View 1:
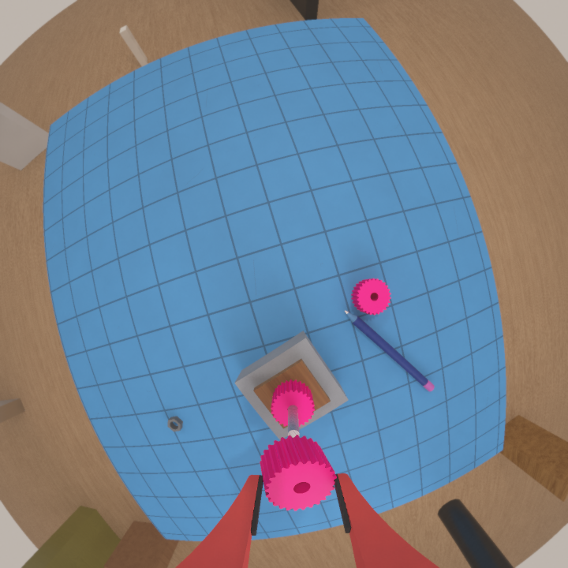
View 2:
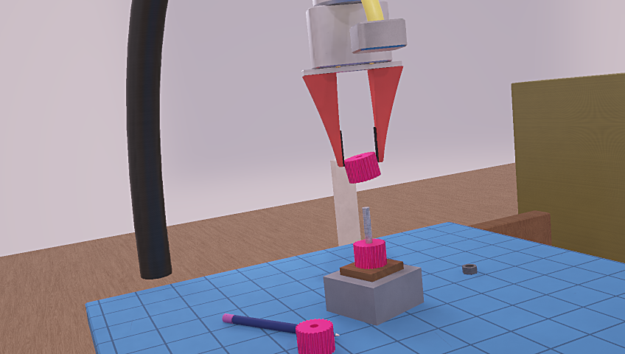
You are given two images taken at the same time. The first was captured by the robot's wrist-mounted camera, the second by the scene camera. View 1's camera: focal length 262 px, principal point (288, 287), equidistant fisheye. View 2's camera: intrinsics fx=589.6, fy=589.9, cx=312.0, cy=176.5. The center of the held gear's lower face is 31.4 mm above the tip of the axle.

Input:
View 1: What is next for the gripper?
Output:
Tilt the held gear's rear end 11° left, pivoting on its leading end. Shift the held gear 1.5 mm right and 2.3 mm farther from the camera. Then guide it straight on.
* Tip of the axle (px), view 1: (293, 434)
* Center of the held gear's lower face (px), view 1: (291, 460)
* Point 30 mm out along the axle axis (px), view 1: (294, 461)
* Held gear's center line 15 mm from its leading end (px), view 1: (297, 476)
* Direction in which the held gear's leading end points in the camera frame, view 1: [-0.19, 0.00, 0.98]
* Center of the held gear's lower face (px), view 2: (365, 178)
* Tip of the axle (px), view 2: (365, 207)
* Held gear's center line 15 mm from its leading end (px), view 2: (361, 164)
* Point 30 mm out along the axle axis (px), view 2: (363, 179)
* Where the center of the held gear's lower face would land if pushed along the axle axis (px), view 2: (367, 207)
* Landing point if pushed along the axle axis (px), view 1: (291, 431)
